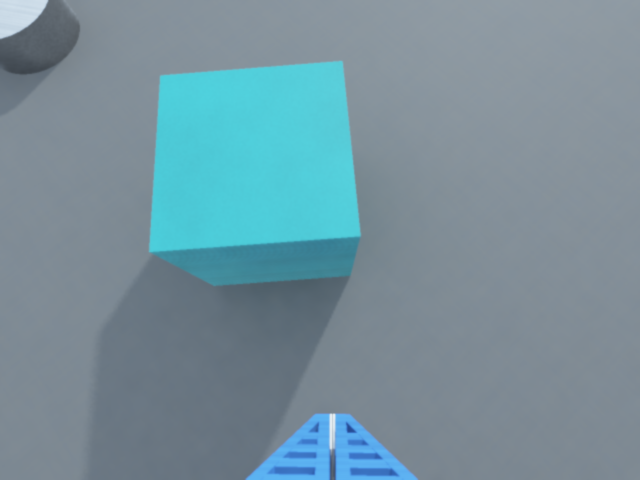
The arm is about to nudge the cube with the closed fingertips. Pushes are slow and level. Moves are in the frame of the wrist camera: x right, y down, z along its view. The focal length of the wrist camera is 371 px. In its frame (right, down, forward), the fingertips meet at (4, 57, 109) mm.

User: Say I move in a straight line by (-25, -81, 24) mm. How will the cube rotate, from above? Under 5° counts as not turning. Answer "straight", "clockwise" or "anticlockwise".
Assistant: straight

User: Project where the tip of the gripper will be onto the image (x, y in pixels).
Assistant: (259, 173)

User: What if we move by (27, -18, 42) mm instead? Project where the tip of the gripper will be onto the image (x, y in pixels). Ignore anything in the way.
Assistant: (394, 336)

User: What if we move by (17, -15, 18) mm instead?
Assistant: (380, 361)

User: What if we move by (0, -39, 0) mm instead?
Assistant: (332, 300)
